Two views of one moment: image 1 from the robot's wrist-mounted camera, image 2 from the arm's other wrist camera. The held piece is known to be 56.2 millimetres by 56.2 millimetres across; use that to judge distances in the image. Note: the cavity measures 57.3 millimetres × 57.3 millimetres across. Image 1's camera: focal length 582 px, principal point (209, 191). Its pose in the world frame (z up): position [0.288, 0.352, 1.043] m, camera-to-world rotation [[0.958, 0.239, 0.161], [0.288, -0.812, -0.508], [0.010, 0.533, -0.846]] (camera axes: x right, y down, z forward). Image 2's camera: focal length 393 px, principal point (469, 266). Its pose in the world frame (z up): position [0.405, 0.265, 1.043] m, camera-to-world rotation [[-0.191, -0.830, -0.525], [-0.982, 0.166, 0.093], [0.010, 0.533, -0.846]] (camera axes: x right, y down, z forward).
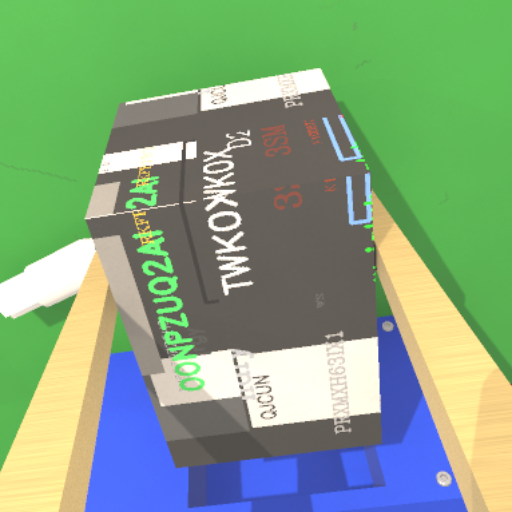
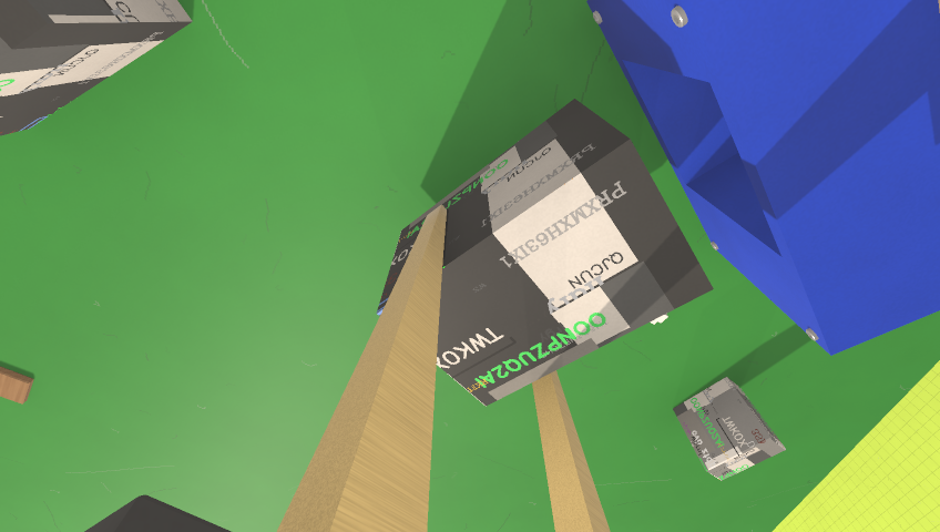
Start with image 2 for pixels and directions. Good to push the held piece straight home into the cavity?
Yes. It's lined up and straight, so push it straight in.
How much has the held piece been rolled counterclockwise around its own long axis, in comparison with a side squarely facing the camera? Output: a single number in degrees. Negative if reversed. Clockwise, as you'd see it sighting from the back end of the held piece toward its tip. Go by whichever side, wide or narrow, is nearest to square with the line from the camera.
-30.1
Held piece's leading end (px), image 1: (267, 373)
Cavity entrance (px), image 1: (275, 412)
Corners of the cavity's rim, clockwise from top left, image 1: (191, 356), (344, 335), (386, 486), (187, 508)
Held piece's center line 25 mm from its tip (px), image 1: (256, 315)
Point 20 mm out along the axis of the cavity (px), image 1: (267, 371)
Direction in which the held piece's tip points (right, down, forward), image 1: [0.18, 0.83, 0.53]
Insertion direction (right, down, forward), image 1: [0.18, 0.83, 0.53]
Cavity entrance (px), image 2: (694, 148)
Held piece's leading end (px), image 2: (637, 184)
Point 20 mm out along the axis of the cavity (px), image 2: (635, 186)
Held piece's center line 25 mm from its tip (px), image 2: (571, 227)
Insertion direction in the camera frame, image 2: [0.79, -0.53, -0.32]
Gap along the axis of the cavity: 1.9 cm
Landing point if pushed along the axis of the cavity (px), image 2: (694, 148)
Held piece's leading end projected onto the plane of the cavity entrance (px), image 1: (275, 412)
